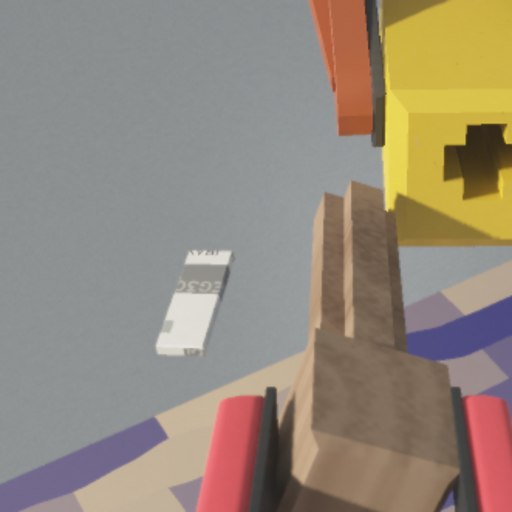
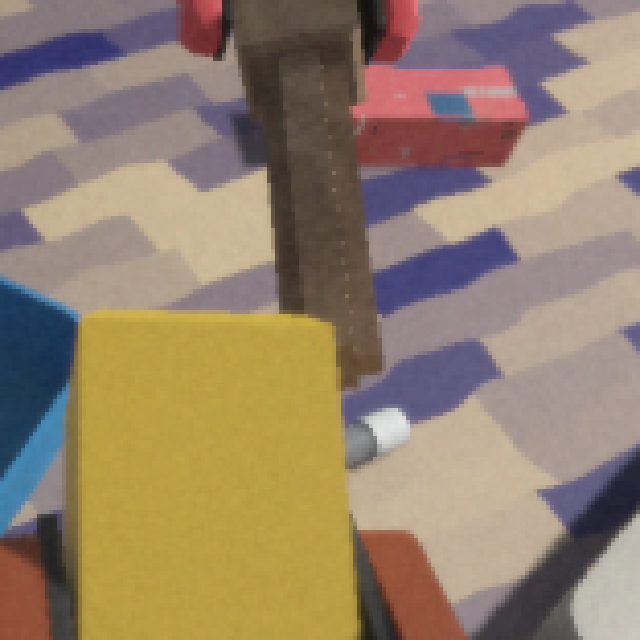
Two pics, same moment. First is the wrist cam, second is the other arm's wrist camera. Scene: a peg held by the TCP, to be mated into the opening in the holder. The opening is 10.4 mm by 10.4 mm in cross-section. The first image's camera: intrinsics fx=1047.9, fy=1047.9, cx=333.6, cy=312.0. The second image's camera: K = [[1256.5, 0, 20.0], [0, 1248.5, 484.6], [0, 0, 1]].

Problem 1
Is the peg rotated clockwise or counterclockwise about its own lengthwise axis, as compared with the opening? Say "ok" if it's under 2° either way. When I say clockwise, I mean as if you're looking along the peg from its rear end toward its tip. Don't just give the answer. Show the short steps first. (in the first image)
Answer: Across its tip, its midline runs from [319, 205] to [389, 227]
Matched to the opening, that would run from [317, 217] to [391, 216]
So it's rolled about 20° clockwise
=> clockwise
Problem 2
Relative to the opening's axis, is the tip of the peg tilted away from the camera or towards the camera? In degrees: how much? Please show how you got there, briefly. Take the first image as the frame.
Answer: Tip at [354, 216]
50 mm back along its center line: [360, 478]
If it were straight, that would be at [353, 459]
The difference has a component of 20.4 px away from the camera
At about 8.93 px/mm, that's 20.4 / 8.93 = 2.3 mm
Its rear end leans asin(2.3 / 50) = 3° that way, so its tip points towards the camera
=> towards, 3°
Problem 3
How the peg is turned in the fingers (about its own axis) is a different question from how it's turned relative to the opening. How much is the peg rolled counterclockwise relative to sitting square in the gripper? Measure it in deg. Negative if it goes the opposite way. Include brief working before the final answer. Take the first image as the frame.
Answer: Across its tip, its midline runs from [319, 205] to [389, 227]
Square in the fingers, that would run from [317, 217] to [391, 216]
So it's rolled about 20° clockwise
=> -20
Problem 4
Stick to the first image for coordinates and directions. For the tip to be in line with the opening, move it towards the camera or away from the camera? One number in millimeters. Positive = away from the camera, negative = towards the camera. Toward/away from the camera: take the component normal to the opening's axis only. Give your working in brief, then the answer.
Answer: The first image: tip at [354, 216], opening at [484, 163]
The second image: tip at [334, 369], opening at [183, 345]
Let g be the gap along the axis, d the offset away from the first image's camera, and s the offset to the right in the first image
s ≈ -17.3 mm
In the first image it looks 1.9 mm out along the axis: 0.4 g + 0.91 d + 0.15 s = 1.9
In the second image it looks -3.2 mm out along the axis: 0.89 g - 0.44 d + 0.14 s = -3.2
Solving: g = 1.3 mm, d = 4.4 mm
=> -4.4
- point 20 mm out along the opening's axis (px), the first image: [503, 232]
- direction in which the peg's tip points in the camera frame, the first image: [0.01, -0.54, 0.84]
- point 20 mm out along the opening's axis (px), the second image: [177, 171]
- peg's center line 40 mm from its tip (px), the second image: [301, 65]
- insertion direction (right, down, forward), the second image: [-0.02, 0.93, -0.36]
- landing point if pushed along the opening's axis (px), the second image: [335, 381]
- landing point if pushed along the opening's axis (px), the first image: [354, 212]
